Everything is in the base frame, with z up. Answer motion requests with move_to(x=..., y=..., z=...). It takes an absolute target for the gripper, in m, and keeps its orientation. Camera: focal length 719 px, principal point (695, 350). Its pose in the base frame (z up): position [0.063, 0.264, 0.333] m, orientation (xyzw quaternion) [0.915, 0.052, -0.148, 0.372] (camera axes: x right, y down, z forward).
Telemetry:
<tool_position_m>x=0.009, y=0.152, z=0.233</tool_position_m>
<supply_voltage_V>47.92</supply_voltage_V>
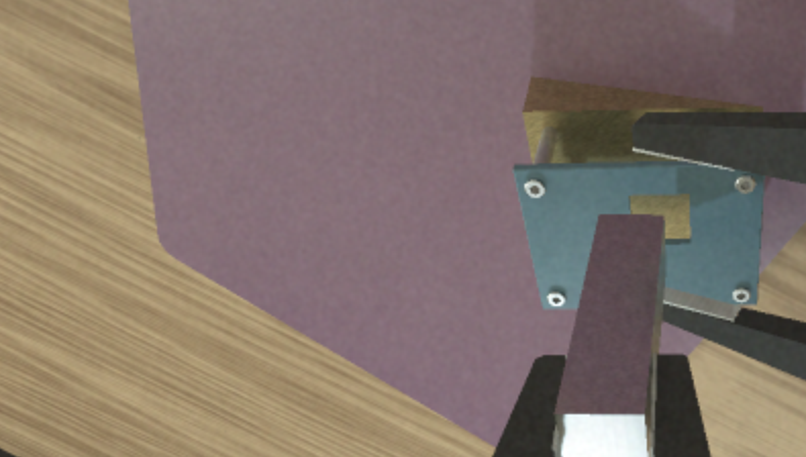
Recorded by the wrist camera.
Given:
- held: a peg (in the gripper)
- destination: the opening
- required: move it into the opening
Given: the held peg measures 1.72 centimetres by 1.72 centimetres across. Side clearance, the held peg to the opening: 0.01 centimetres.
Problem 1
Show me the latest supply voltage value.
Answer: 47.92 V
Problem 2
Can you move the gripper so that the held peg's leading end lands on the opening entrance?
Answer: move_to(x=0.009, y=0.146, z=0.213)
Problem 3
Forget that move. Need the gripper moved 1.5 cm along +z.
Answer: move_to(x=0.009, y=0.152, z=0.248)
